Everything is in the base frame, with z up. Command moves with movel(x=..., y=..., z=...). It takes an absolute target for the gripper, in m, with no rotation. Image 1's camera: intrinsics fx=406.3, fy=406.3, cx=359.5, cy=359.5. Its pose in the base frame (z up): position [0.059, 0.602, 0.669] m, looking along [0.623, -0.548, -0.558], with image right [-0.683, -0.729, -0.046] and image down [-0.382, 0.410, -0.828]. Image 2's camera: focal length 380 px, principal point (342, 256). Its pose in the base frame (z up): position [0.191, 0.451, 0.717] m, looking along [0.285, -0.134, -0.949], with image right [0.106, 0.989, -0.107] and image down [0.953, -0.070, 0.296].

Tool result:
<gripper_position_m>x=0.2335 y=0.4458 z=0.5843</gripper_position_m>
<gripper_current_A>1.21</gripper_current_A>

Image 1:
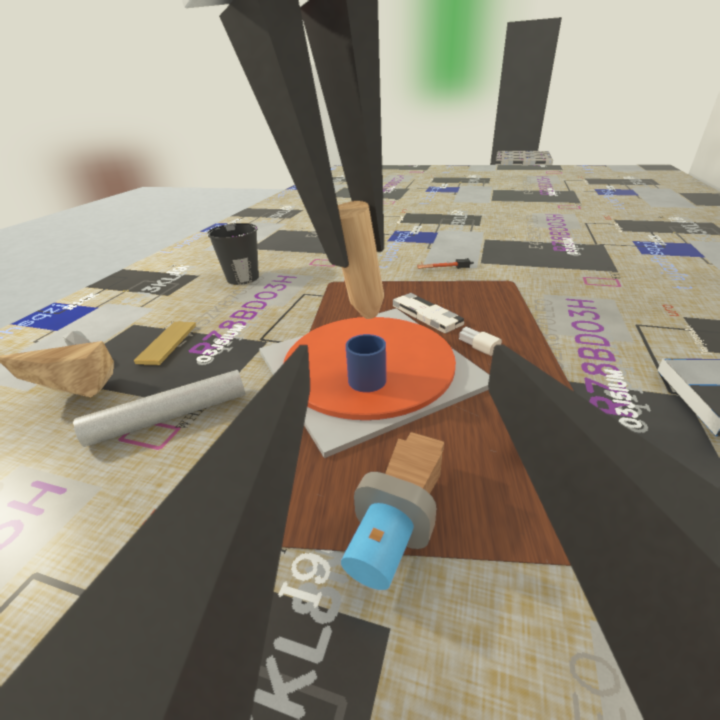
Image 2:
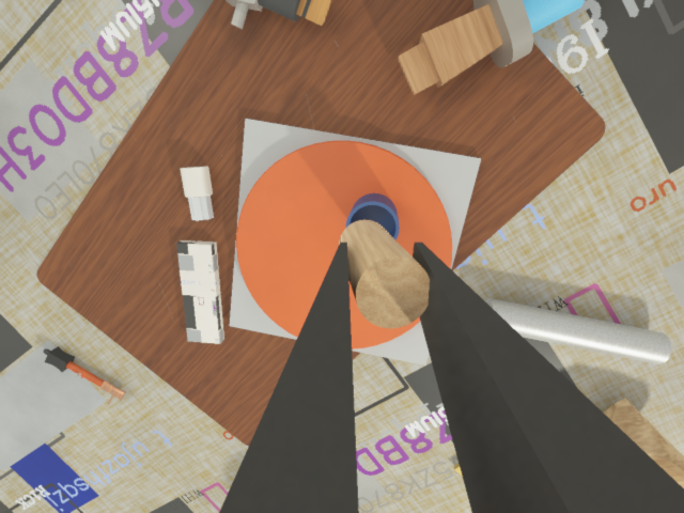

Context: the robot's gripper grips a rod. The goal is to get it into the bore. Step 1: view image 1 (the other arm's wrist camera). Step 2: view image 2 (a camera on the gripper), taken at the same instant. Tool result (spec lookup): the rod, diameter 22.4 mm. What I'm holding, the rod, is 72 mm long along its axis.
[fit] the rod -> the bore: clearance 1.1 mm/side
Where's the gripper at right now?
x=0.2335 y=0.4458 z=0.5843
